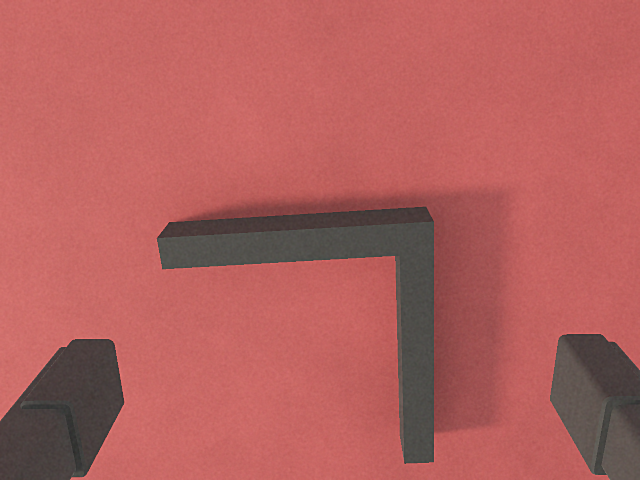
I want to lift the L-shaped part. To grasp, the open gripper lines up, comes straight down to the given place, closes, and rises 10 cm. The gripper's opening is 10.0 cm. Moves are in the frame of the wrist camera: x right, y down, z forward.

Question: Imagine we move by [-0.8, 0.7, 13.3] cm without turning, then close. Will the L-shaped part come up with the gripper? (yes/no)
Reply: no

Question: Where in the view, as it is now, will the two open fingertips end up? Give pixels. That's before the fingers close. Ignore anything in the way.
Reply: [200, 322] and [418, 320]

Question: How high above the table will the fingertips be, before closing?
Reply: 0.9 cm

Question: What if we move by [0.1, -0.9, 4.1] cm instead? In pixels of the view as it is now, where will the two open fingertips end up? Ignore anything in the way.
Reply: [171, 313] and [502, 309]

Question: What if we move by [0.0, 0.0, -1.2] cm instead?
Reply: [100, 385] and [576, 381]

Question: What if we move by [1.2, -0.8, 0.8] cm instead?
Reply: [182, 333] and [590, 329]
